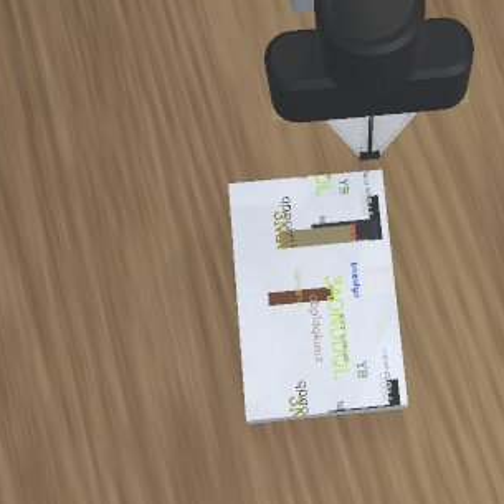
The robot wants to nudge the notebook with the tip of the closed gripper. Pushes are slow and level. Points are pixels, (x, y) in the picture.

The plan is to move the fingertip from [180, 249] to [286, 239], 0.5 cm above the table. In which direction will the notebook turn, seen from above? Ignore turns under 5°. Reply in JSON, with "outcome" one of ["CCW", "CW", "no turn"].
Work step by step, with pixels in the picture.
In the picture, it goes mostly right.
The center of mass is at [316, 294].
The push's line passes above the center of mass.
Pushing right, above the center of mass, turns it clockwise.
Answer: {"outcome": "CW"}
